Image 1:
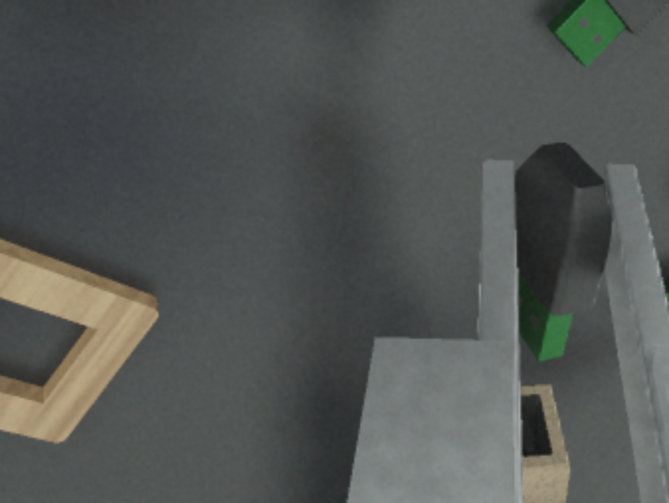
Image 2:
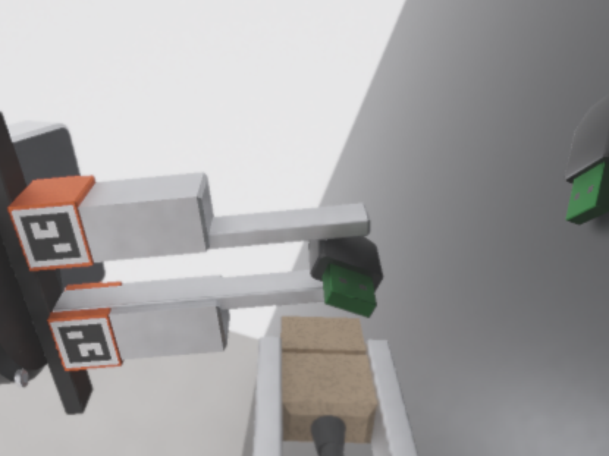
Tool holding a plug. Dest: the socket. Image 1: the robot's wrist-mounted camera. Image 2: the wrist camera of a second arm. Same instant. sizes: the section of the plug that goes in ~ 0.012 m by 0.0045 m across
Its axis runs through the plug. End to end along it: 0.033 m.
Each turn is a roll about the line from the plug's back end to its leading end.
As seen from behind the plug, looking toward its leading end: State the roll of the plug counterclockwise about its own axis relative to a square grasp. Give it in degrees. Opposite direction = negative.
+26.5

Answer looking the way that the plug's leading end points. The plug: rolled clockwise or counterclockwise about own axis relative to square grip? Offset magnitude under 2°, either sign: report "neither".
Counterclockwise
